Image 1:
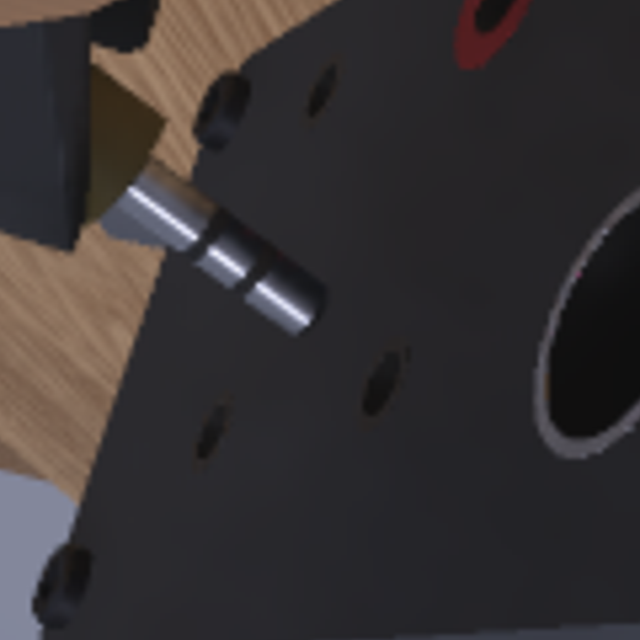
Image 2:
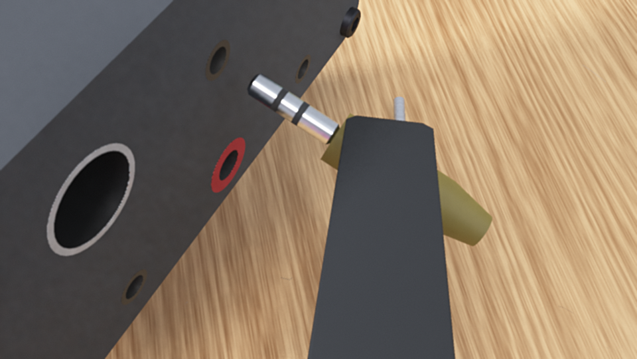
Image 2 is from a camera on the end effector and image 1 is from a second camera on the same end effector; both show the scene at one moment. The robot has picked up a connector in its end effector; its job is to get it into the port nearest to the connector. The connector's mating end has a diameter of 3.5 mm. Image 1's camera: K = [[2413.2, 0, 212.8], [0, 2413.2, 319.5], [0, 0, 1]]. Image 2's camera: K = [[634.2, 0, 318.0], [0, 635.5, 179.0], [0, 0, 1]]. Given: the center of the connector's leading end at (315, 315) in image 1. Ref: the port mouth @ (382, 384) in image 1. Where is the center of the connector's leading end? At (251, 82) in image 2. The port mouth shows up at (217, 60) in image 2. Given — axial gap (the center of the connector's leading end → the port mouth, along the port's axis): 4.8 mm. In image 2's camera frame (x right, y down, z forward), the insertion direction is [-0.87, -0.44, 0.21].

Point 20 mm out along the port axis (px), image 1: (75, 251)
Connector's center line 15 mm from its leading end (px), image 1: (111, 161)
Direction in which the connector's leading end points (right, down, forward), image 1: [0.78, 0.58, 0.22]
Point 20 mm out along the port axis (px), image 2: (345, 120)
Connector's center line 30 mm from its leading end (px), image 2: (430, 198)
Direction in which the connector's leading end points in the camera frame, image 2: [-0.84, -0.54, 0.00]
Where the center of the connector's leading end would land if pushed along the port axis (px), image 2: (223, 68)
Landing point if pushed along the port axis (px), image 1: (386, 346)

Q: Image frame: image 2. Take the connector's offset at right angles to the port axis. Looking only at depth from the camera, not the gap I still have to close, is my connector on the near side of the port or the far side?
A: It's on the far side.

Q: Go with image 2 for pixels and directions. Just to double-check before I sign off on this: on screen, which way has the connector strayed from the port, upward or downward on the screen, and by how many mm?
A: Downward, 0.7 mm

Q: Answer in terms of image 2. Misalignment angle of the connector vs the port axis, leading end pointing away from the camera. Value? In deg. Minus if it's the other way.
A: -11.5

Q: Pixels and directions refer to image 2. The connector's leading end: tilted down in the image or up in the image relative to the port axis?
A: Up

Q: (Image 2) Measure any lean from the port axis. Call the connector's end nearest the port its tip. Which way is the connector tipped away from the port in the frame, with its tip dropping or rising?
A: rising
